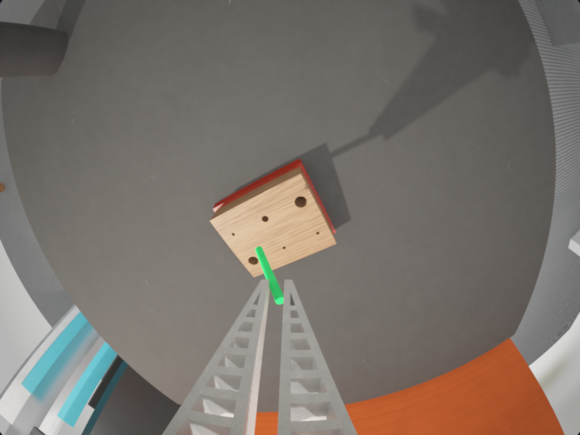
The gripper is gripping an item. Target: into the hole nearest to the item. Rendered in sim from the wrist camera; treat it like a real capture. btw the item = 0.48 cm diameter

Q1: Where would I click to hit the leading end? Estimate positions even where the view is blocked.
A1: [258, 249]

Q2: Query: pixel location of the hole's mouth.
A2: [265, 219]

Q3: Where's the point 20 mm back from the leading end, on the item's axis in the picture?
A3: [267, 269]

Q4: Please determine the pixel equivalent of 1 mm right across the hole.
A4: 1.3

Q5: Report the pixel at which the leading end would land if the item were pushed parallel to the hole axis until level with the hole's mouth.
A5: [265, 217]

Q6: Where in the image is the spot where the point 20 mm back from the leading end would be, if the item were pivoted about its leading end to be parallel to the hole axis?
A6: [254, 270]

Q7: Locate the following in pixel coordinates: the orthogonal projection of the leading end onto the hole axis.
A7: [258, 250]

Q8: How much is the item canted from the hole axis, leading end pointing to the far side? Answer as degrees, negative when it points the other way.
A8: +5

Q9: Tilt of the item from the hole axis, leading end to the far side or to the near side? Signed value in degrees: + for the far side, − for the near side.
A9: +5

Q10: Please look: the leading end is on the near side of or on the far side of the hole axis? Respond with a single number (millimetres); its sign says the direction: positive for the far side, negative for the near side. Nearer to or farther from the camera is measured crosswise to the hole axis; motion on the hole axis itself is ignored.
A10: -1.0

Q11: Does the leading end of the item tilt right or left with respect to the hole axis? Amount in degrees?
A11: 19° left

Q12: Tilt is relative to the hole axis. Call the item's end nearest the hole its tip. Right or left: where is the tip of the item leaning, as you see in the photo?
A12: left
